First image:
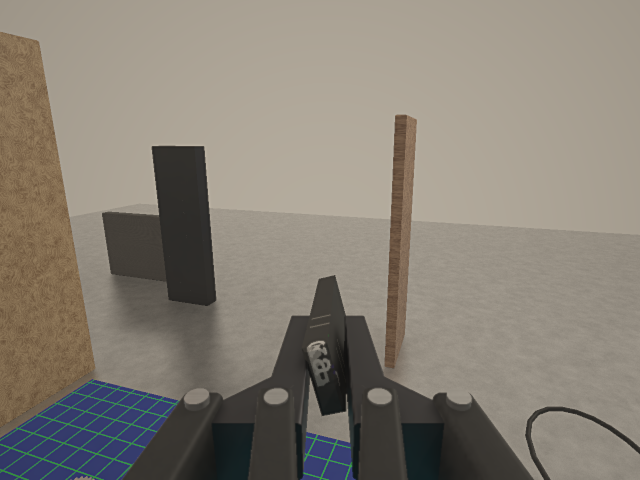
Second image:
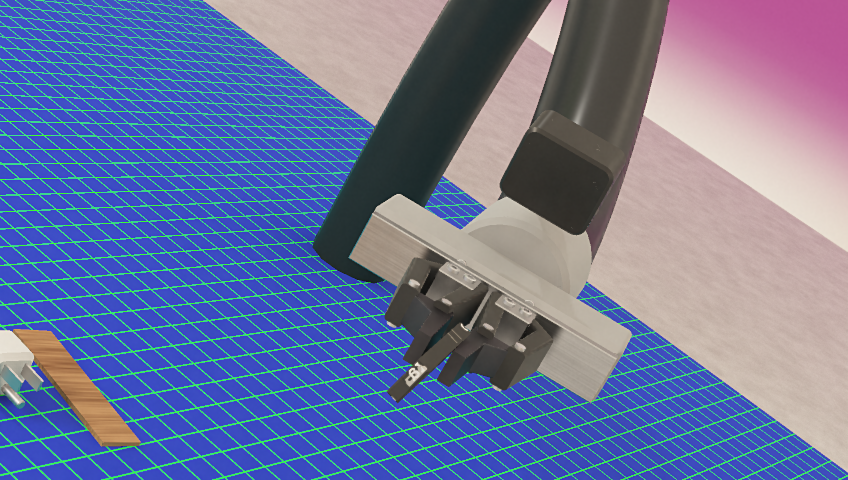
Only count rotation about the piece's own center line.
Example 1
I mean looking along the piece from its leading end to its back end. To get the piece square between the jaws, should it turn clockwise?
no
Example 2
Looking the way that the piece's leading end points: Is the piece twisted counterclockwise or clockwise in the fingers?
counterclockwise
